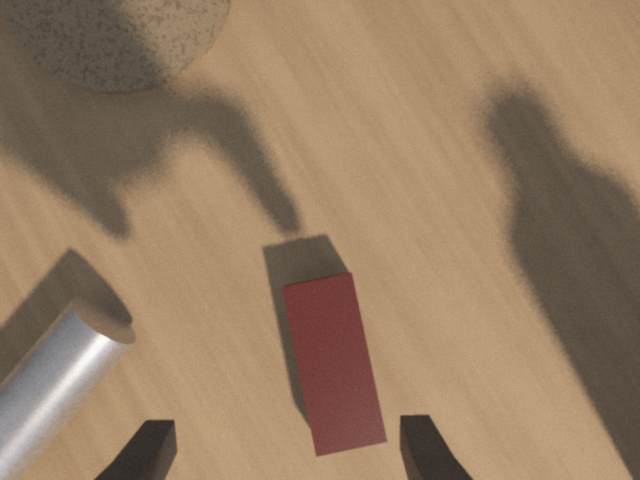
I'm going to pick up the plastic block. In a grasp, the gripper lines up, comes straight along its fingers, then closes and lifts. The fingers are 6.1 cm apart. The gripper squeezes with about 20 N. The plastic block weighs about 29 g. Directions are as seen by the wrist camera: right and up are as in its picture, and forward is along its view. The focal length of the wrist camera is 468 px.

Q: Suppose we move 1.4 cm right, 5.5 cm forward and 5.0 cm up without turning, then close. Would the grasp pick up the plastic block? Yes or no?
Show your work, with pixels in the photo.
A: Open fingertips: (255, 249) and (412, 246)
Their height above the table: 1.6 cm
Way in: clear.
Between the pads: nothing. They close 0.4 cm to the side of it.
Answer: No
